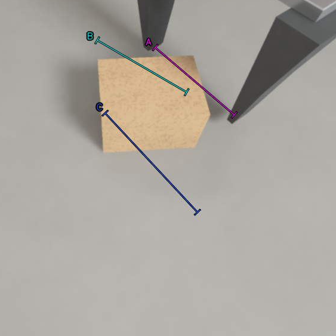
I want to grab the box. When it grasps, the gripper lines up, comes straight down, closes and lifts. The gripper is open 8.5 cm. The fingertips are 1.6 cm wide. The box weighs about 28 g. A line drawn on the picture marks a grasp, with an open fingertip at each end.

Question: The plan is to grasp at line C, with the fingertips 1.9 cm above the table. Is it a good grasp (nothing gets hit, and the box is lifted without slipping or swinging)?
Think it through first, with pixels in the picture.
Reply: Open fingertips: (105, 113) and (197, 212)
Way in: a finger hits the box at (99, 93).
Answer: No
